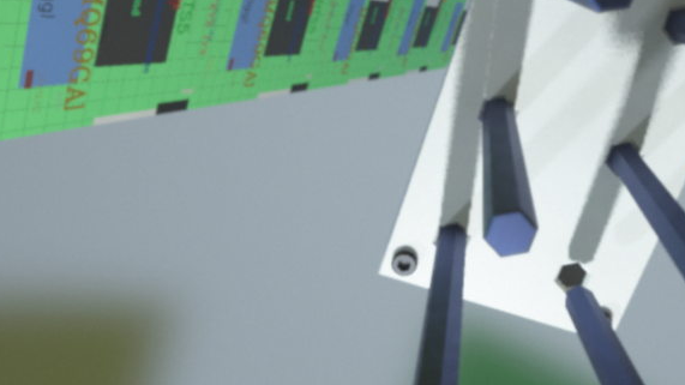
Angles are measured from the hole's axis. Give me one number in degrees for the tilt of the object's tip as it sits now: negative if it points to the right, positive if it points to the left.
+6°
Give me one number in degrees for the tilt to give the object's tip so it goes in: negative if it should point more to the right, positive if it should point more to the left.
-6°
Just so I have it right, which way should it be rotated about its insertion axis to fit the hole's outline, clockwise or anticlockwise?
Clockwise
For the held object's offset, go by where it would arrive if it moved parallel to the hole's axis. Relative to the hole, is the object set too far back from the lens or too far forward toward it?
Too far back from the lens, 1 mm.
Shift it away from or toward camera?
Toward
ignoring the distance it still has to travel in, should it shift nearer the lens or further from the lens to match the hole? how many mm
nearer the lens, 1 mm
